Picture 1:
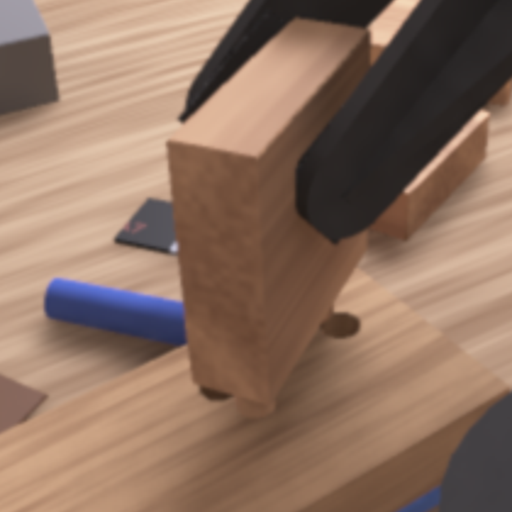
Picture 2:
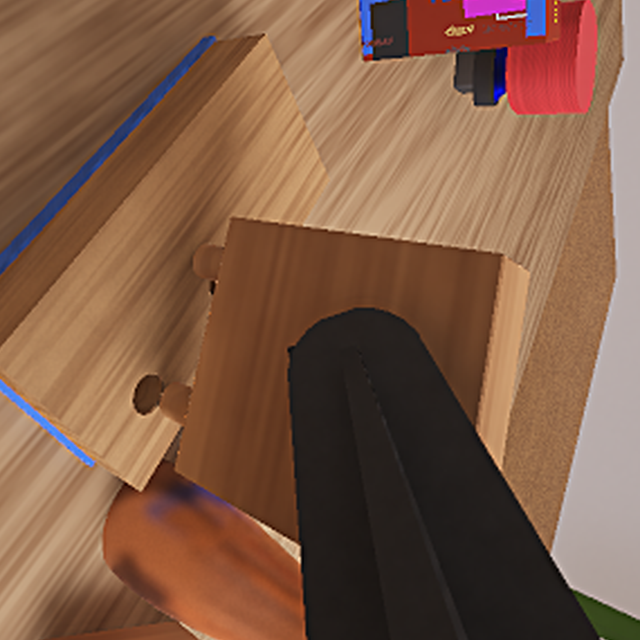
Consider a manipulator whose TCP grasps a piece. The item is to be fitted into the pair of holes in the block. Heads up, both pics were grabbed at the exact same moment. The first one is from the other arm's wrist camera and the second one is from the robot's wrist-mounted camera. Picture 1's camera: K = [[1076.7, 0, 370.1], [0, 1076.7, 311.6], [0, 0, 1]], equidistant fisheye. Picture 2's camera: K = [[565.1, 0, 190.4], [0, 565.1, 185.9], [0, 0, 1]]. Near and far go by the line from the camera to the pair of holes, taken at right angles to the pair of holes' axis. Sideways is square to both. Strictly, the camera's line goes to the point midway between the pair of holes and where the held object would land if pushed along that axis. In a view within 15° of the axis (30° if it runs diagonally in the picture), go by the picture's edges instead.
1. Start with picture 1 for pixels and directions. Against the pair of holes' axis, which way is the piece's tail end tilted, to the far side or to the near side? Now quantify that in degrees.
1 degree to the far side

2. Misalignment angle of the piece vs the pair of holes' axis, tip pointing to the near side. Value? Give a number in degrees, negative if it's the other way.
1

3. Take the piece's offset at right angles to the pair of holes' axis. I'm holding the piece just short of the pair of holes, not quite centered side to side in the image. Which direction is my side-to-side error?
Rightward.

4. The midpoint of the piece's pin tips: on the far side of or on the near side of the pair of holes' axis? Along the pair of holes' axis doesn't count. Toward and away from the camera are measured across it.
Near side

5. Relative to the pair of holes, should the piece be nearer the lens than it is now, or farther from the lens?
Farther

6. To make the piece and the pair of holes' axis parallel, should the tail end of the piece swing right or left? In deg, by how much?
0 degrees

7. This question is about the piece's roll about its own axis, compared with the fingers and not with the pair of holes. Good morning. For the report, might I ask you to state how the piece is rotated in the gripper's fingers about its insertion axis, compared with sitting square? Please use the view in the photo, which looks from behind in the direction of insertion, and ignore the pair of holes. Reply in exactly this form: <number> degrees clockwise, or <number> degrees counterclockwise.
31 degrees counterclockwise

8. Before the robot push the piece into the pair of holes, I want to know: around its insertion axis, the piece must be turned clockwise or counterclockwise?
Clockwise

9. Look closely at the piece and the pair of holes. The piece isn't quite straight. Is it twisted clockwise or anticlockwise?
anticlockwise
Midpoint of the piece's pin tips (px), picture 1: [287, 356]
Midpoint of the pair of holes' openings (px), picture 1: [281, 354]
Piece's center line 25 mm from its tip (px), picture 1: [284, 271]
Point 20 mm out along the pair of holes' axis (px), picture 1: [278, 288]
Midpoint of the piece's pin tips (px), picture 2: [187, 328]
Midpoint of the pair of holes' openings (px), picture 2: [187, 334]
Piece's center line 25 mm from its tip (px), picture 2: [266, 355]
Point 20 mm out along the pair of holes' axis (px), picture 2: [248, 354]
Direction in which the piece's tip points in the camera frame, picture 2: [-0.72, -0.07, 0.69]
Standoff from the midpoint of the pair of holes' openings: 1.5 mm
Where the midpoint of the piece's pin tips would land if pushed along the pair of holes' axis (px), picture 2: [183, 327]
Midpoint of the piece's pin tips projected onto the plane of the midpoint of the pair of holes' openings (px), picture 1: [287, 361]

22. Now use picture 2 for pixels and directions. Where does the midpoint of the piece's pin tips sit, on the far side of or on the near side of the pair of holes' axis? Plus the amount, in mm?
2.6 mm to the near side

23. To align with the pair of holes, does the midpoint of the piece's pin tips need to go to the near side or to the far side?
Far side

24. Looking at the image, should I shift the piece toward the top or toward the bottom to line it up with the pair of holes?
Shift it toward the bottom of the image.

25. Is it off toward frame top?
Yes
